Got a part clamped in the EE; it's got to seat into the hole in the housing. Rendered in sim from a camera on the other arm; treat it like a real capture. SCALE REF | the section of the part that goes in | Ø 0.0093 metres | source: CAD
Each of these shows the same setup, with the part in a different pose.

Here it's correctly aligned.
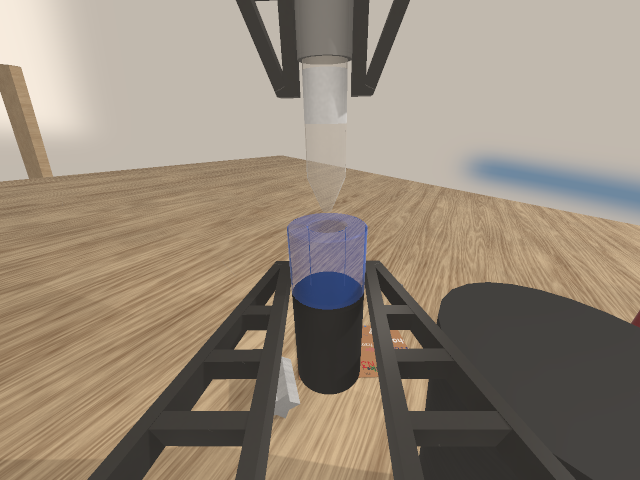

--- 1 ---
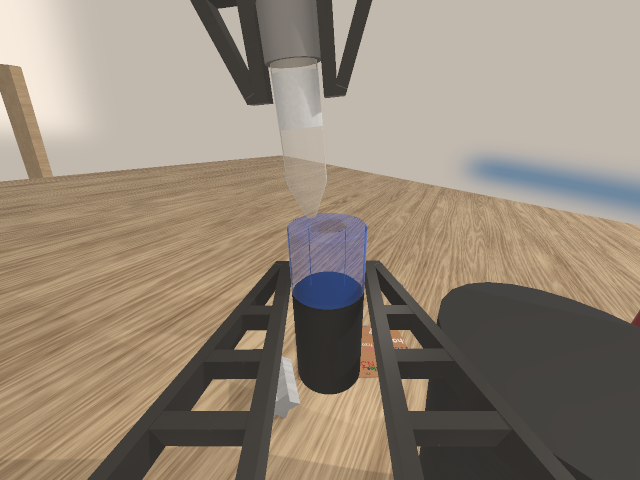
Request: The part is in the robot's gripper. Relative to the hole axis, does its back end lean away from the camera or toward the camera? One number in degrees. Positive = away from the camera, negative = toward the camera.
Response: 0.5

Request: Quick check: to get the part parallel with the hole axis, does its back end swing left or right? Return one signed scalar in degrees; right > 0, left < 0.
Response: 4.1

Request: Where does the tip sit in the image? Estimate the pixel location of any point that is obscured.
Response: [311, 216]

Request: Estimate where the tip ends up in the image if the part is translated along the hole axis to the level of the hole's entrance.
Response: [311, 229]

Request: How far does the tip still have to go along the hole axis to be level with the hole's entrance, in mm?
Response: 3.3 mm

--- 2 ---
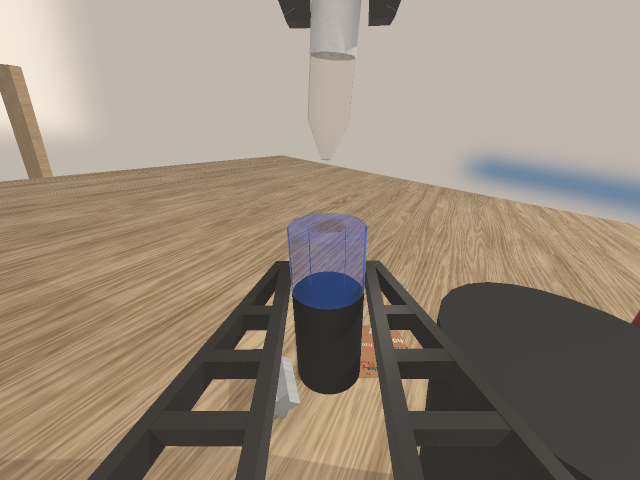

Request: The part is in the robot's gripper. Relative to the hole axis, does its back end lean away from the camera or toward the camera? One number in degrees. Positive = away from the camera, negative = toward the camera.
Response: -0.8

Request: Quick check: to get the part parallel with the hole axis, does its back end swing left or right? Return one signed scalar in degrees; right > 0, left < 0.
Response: -4.7

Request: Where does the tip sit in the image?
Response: [326, 159]

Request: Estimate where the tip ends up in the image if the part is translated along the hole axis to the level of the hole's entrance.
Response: [327, 225]

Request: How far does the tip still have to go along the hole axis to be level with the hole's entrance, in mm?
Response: 16.3 mm

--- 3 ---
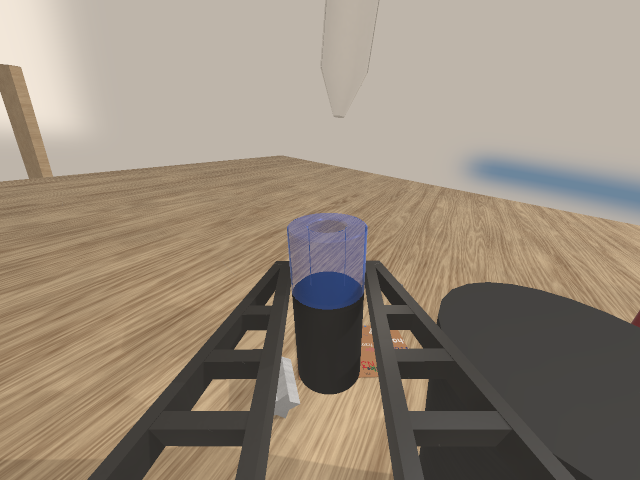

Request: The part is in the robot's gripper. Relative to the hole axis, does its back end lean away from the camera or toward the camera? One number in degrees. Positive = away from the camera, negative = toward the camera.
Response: -10.5

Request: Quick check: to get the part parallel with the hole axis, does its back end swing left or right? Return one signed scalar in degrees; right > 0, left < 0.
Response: -6.8

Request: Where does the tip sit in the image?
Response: [338, 116]

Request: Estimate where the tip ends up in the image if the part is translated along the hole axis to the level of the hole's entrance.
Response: [338, 228]

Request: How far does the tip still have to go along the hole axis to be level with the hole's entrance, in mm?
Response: 25.3 mm

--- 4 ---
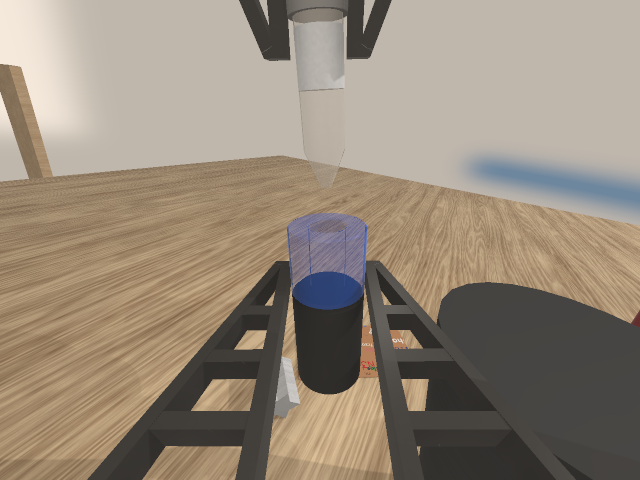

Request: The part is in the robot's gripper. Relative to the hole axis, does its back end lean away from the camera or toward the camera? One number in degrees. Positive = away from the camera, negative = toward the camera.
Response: -2.7

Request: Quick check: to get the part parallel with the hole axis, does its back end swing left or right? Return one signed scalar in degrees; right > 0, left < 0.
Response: 2.0

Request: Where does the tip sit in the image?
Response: [326, 187]

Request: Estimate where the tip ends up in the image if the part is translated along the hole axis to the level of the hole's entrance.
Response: [326, 227]

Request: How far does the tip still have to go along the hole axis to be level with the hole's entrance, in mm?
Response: 10.3 mm

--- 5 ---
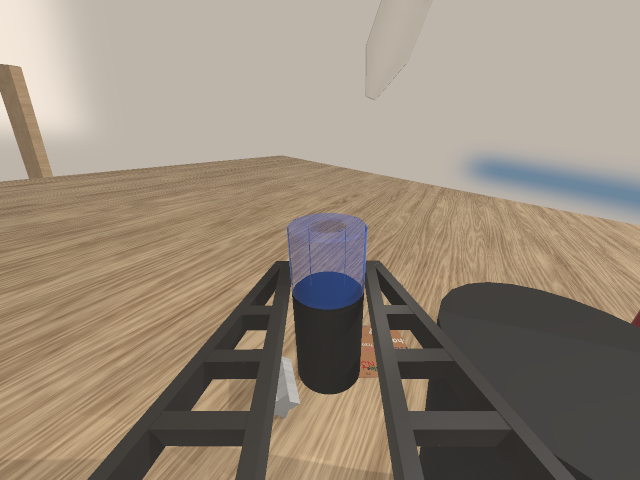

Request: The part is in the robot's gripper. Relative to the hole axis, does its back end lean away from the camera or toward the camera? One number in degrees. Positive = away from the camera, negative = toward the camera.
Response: 2.1

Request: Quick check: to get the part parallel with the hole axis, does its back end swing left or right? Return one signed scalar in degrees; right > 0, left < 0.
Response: -20.1

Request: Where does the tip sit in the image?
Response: [370, 98]

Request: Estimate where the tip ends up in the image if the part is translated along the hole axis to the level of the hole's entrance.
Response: [364, 223]

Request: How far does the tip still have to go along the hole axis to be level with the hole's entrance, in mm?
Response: 28.8 mm

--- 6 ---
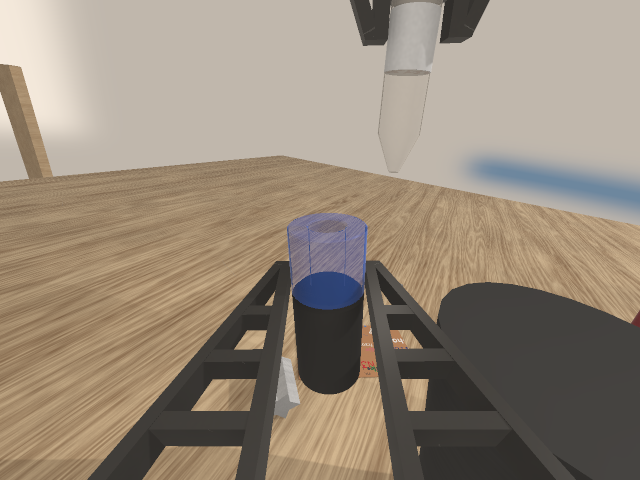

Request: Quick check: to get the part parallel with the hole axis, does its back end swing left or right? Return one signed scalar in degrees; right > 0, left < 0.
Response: -2.8

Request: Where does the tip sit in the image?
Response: [393, 172]

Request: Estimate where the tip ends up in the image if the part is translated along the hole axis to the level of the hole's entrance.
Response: [388, 224]

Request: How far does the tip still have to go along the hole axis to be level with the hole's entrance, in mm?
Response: 13.1 mm

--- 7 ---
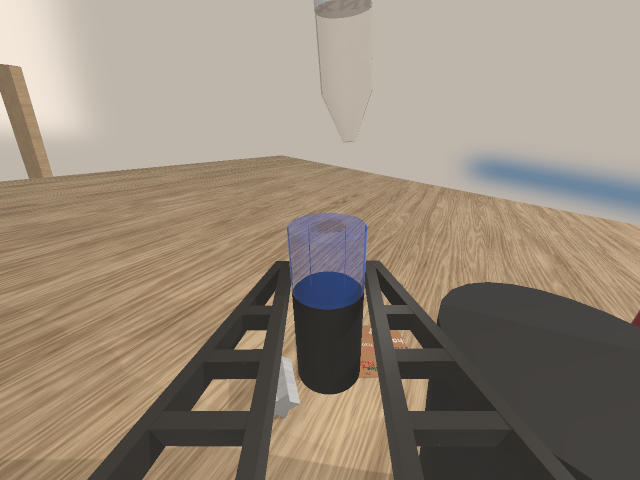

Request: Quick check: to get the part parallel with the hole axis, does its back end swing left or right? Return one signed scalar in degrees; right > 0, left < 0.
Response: 3.8

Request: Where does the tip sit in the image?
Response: [349, 141]

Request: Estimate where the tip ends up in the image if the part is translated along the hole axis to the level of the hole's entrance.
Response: [347, 241]

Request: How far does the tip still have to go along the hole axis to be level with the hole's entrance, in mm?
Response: 21.0 mm
